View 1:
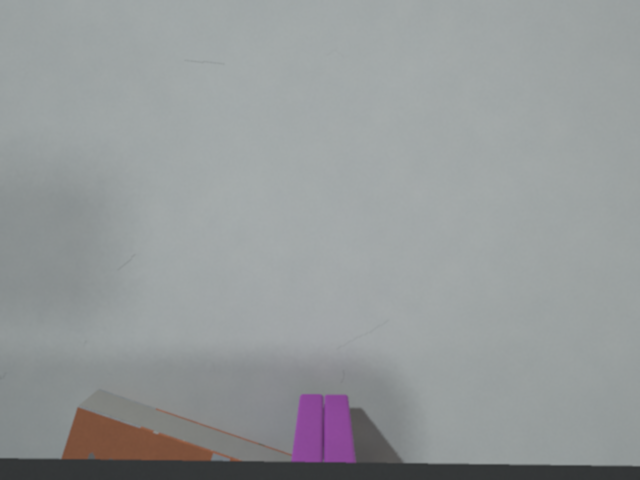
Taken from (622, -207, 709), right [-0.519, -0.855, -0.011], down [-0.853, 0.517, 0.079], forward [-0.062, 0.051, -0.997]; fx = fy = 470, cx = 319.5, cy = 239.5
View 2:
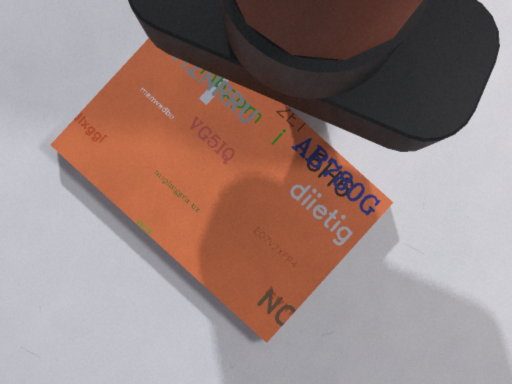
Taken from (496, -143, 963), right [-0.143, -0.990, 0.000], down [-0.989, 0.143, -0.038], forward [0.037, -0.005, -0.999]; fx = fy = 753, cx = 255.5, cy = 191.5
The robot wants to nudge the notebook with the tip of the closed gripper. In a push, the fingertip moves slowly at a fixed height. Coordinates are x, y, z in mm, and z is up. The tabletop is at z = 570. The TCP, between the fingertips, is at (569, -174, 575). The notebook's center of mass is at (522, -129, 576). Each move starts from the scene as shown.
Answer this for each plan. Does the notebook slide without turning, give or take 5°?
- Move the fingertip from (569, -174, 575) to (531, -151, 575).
No.
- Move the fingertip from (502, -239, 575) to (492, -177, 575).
No.
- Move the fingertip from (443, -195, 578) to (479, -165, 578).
Yes.
